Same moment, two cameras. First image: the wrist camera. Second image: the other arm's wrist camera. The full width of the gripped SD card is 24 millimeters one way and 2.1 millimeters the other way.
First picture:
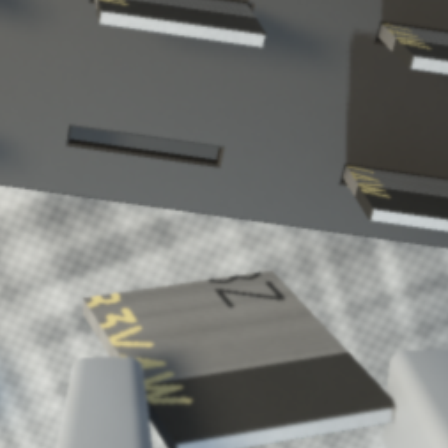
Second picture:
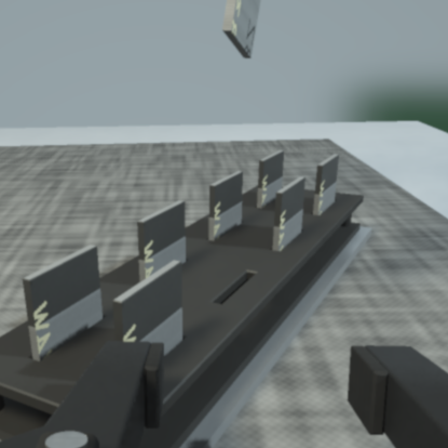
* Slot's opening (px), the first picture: (145, 146)
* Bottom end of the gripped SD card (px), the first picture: (177, 290)
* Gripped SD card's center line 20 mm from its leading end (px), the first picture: (242, 373)
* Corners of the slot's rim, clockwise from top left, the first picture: (71, 127), (221, 148), (218, 164), (68, 143)
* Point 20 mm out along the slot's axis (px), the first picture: (153, 185)
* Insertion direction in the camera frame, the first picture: [0.03, -0.42, 0.91]
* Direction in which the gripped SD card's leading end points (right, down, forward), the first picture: [-0.24, -0.47, 0.85]
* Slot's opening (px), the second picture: (235, 285)
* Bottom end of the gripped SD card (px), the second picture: (237, 45)
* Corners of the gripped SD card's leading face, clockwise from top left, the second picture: (221, 30), (231, 31), (251, 58), (243, 58)
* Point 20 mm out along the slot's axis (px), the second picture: (237, 218)
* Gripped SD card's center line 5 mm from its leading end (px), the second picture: (241, 23)
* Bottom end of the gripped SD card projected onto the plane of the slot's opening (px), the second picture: (231, 285)
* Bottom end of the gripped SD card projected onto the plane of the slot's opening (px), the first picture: (146, 139)
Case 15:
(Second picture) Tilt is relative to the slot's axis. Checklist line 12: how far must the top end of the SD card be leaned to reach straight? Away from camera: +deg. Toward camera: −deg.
-14°
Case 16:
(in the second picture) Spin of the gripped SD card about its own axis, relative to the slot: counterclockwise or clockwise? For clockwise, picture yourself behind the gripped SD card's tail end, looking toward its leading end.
Counterclockwise
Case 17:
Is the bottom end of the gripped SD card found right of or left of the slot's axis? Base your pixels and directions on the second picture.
Left
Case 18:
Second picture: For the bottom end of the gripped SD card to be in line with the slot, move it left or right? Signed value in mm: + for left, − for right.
-1.1
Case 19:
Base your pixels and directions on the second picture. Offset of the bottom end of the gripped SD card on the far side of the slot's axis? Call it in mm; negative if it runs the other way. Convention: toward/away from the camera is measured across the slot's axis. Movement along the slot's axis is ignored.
0.5
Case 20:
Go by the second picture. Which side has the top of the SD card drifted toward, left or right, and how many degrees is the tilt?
Right, 8°
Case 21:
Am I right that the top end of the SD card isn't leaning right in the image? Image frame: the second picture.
No
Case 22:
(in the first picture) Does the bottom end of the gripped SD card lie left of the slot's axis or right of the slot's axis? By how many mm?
0.4 mm right
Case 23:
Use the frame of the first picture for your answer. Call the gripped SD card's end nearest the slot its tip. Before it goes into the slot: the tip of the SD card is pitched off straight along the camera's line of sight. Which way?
Toward the lens
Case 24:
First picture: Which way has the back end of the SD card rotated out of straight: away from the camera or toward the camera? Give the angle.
Away from the camera, 8°
